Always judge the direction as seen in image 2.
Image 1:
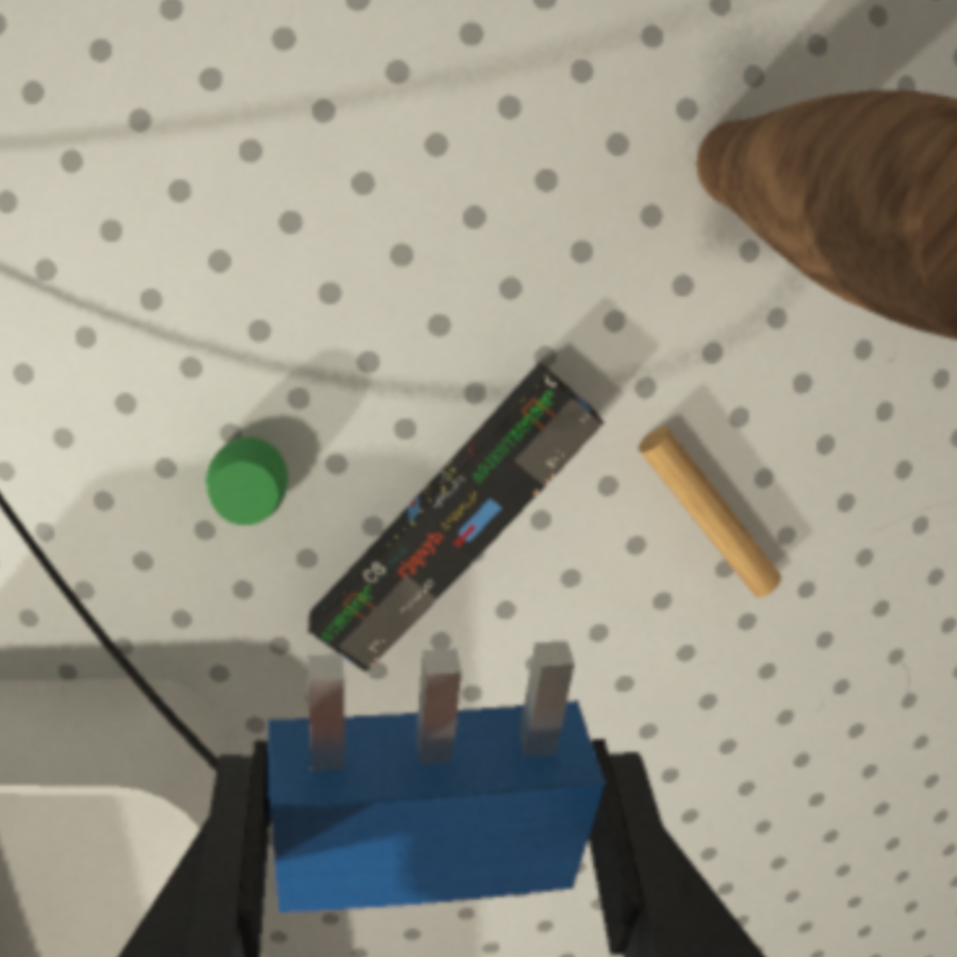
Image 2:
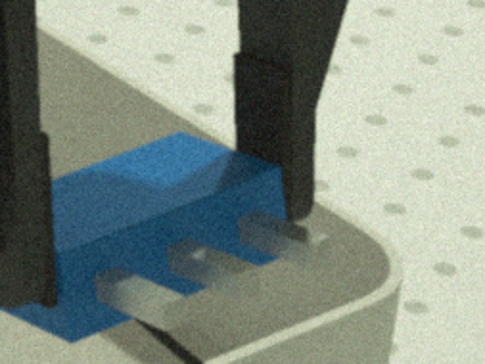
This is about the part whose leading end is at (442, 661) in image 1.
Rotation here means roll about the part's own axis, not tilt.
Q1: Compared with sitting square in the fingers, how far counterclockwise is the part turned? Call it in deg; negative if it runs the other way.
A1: +5

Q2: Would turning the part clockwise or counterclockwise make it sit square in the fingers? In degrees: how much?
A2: 5° clockwise
